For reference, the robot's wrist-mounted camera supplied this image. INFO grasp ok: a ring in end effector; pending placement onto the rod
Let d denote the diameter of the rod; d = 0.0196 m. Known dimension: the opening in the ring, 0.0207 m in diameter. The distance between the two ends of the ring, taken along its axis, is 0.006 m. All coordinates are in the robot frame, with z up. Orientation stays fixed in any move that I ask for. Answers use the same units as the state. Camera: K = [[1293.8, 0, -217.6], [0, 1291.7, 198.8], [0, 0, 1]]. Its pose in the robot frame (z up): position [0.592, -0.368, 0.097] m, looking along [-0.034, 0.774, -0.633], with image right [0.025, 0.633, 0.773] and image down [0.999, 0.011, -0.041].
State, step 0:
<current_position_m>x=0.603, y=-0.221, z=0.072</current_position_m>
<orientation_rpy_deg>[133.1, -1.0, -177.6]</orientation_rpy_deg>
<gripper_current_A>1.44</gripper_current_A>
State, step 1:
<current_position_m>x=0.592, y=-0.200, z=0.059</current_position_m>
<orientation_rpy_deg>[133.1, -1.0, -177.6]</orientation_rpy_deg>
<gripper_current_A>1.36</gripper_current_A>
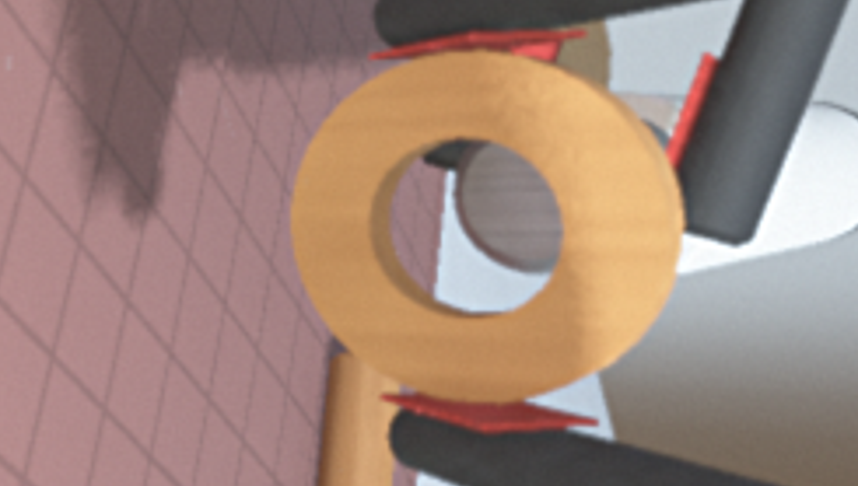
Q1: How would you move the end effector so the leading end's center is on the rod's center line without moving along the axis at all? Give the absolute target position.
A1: x=0.589, y=-0.201, z=0.062
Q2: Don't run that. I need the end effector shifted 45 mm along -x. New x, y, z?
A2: x=0.547, y=-0.200, z=0.059
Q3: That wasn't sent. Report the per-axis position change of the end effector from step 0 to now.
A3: x=-0.011, y=0.021, z=-0.013
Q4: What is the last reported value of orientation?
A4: [133.1, -1.0, -177.6]
